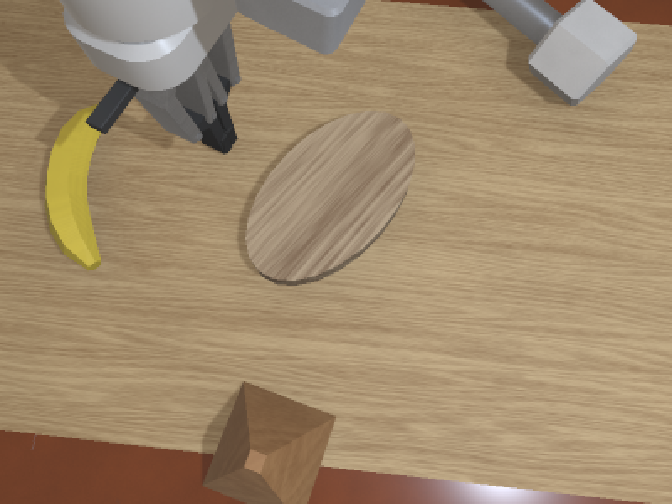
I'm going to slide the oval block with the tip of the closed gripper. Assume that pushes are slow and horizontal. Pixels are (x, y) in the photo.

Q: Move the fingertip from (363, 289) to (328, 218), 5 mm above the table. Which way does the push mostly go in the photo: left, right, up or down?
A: up

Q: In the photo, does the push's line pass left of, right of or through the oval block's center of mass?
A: Left of it

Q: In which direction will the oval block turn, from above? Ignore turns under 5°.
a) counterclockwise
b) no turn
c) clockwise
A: c
